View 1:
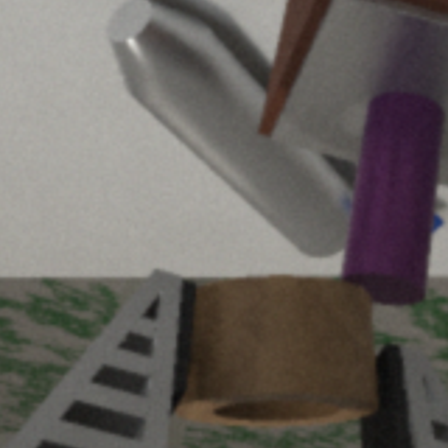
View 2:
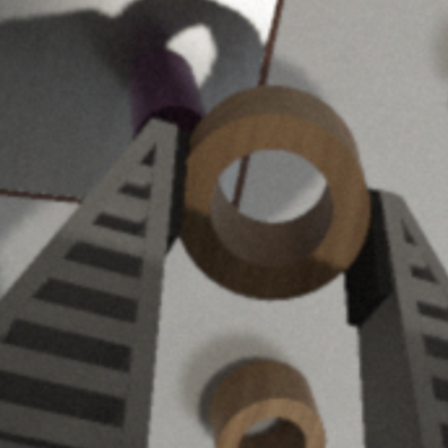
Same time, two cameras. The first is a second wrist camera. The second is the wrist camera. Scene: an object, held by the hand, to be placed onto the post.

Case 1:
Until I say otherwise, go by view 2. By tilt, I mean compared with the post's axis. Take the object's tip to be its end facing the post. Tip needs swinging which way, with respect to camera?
Toward the camera.
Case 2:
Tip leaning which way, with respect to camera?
Away from the camera.
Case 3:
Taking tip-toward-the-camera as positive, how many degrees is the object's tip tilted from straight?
-7 degrees
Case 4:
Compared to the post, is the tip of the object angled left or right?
Right.
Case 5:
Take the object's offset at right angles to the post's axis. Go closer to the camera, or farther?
Closer.
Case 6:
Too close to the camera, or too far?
Too far.
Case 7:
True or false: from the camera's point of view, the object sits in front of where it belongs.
False
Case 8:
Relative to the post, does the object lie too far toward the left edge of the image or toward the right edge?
It lies too far toward the right edge.
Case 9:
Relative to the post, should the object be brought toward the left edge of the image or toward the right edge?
It should be brought toward the left edge.
